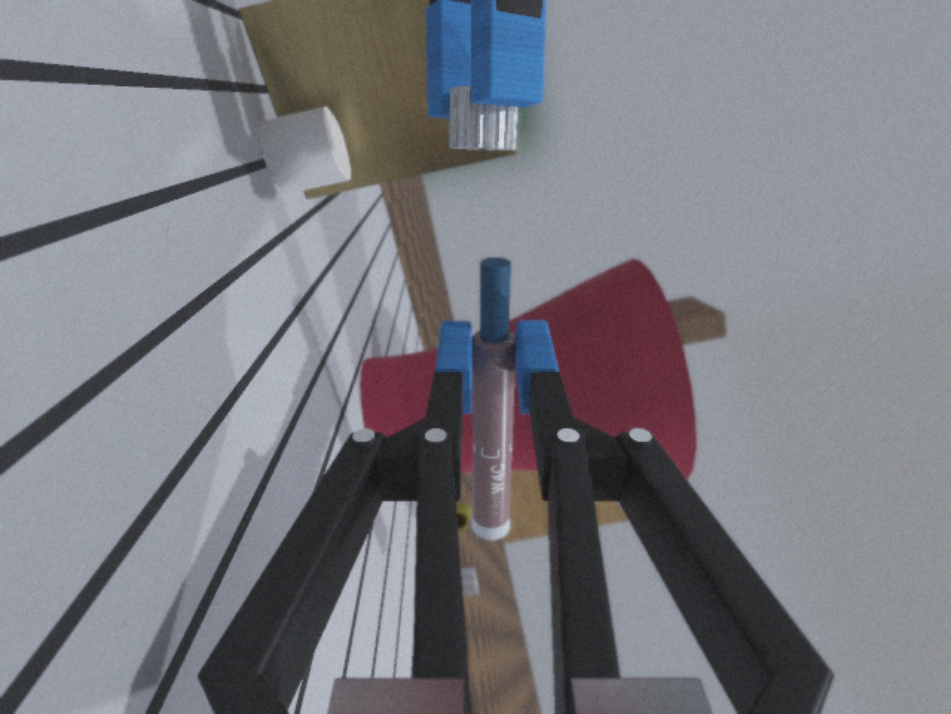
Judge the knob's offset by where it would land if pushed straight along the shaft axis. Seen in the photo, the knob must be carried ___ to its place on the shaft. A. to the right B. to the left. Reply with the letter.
A

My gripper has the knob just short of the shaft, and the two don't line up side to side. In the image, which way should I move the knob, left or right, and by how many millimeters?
Right, 4.0 mm

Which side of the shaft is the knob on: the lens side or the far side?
the far side

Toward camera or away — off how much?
7.0 mm away from the camera.

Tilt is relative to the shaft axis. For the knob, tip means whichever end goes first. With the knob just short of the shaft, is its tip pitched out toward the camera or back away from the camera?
Out toward the camera
